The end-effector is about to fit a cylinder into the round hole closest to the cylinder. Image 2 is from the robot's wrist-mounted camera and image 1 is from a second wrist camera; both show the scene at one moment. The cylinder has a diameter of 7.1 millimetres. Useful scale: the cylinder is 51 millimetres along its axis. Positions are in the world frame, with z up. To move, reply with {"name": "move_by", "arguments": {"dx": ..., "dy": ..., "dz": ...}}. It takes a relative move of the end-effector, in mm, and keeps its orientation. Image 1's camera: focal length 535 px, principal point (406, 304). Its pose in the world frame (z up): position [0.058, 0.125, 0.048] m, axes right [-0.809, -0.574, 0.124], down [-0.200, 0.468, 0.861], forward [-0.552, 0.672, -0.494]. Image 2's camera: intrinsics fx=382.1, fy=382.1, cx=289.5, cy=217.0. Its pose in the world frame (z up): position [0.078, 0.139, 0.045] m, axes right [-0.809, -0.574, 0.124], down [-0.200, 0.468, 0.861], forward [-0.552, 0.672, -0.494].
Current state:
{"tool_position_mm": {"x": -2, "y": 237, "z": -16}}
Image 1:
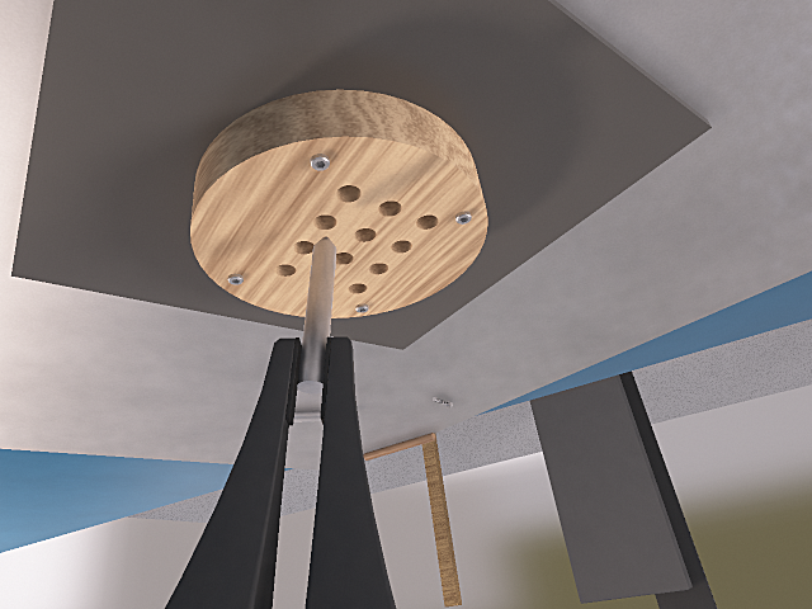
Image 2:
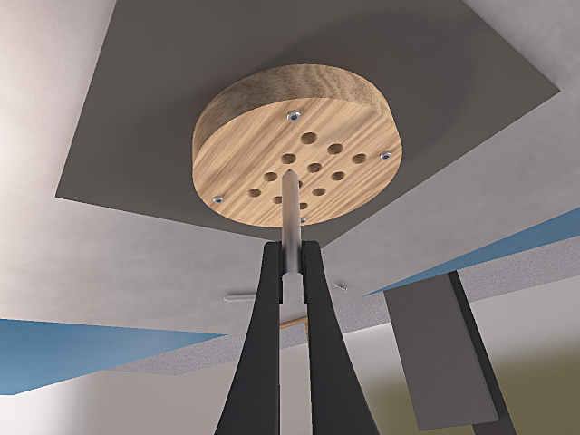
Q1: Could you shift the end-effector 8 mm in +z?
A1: {"name": "move_by", "arguments": {"dx": 0, "dy": 0, "dz": 8}}
